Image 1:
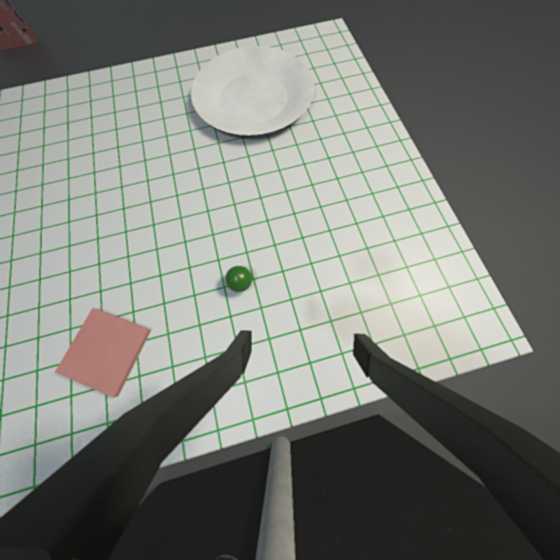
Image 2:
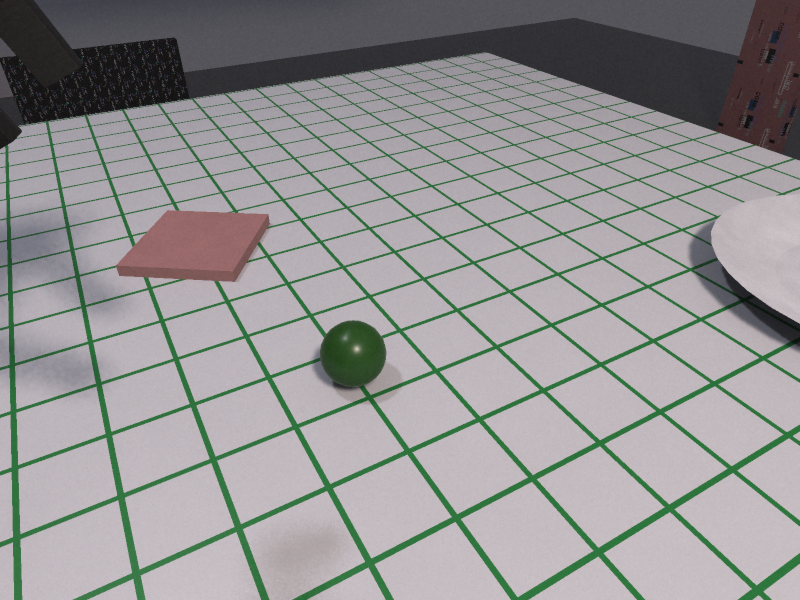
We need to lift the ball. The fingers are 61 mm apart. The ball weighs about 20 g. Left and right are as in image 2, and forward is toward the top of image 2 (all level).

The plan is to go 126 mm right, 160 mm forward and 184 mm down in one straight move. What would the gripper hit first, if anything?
Nothing
